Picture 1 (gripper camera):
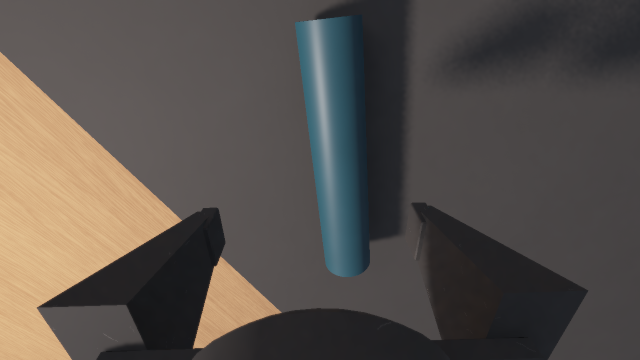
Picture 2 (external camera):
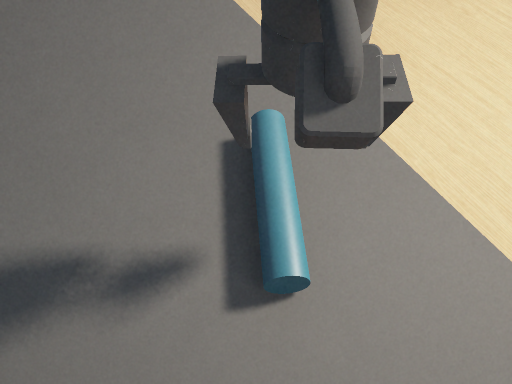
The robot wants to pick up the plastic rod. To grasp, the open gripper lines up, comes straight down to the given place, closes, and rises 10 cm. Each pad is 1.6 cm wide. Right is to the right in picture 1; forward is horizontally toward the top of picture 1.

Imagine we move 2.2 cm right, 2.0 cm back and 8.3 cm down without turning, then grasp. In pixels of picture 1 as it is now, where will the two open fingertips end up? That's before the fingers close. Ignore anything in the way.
(288, 176) and (400, 173)

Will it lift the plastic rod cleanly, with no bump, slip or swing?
No.
